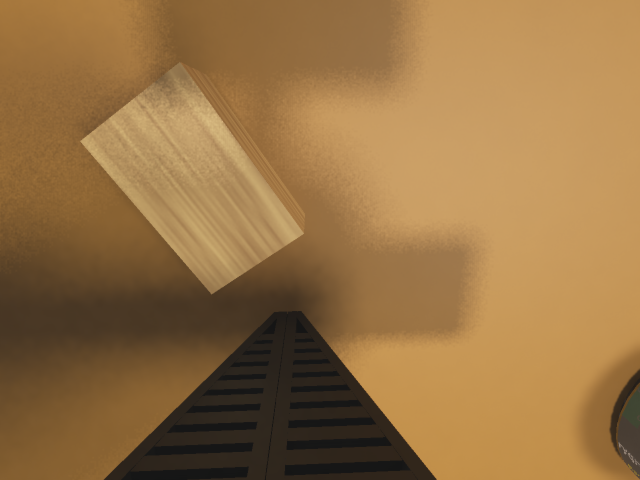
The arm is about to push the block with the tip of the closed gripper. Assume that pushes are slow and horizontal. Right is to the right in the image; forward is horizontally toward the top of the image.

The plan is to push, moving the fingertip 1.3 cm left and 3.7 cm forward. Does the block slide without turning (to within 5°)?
Yes.

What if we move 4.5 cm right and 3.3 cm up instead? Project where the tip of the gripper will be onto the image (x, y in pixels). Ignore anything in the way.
[439, 388]

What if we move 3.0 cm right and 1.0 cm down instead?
[366, 313]
